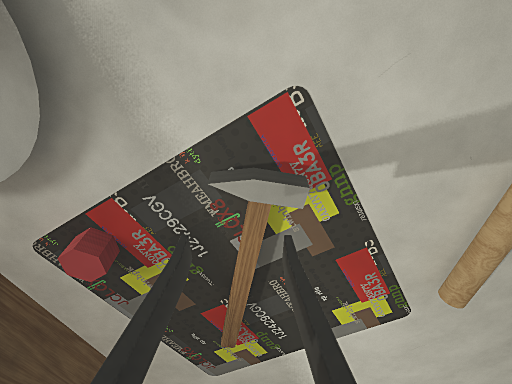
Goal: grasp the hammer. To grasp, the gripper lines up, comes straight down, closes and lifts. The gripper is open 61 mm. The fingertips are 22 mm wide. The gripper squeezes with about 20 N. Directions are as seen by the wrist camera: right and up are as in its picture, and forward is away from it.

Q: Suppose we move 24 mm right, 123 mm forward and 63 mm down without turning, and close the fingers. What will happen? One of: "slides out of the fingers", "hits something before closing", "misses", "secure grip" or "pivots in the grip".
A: hits something before closing
